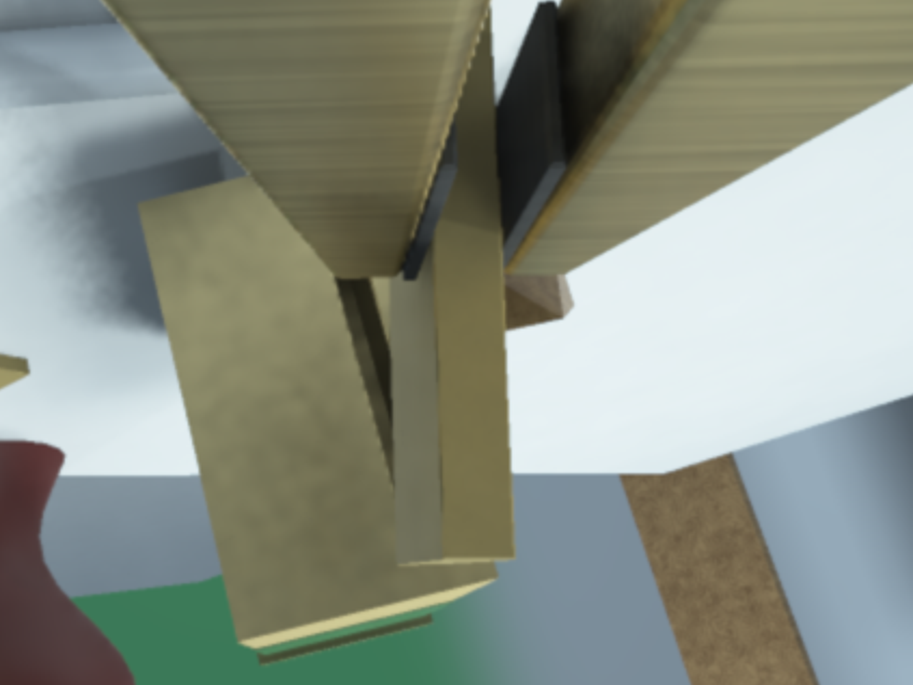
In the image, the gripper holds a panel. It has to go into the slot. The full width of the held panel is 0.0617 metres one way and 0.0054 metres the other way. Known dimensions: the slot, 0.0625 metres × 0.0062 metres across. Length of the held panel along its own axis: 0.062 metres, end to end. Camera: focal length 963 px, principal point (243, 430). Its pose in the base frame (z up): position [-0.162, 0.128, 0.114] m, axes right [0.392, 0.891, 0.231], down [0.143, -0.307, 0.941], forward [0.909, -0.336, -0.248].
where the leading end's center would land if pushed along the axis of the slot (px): (389, 411)

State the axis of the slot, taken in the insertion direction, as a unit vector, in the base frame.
[0.94, -0.34, 0.00]

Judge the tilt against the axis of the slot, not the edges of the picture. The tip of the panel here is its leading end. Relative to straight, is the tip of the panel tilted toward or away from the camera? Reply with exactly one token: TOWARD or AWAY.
AWAY

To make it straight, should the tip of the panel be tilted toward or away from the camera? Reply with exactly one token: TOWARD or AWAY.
TOWARD

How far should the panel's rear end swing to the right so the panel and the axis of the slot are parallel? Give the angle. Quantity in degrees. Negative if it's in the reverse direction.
0

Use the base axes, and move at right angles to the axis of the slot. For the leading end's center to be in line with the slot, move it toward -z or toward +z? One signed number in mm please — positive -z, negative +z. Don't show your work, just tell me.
+6.8
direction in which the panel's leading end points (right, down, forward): [0.10, 0.14, 0.98]
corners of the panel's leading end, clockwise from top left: (385, 139), (422, 138), (436, 564), (396, 564)

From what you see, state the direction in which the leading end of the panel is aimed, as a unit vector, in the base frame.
[0.95, -0.28, -0.09]

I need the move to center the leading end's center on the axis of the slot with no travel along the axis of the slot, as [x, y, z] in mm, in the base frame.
[0.1, 0.2, -6.8]

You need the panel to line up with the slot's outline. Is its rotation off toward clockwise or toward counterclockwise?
It's off toward clockwise.

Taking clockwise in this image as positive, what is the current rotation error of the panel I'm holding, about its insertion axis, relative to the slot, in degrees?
+14°
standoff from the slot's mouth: 36.3 mm
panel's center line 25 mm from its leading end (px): (424, 295)
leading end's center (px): (409, 344)
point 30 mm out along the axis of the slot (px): (394, 316)

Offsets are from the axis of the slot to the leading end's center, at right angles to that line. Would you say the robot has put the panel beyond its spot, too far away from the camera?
No

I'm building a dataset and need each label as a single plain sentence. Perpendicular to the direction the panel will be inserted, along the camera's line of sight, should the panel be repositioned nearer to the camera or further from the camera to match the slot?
It should be repositioned further from the camera.
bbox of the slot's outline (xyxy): [319, 217, 445, 548]
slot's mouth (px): (380, 375)
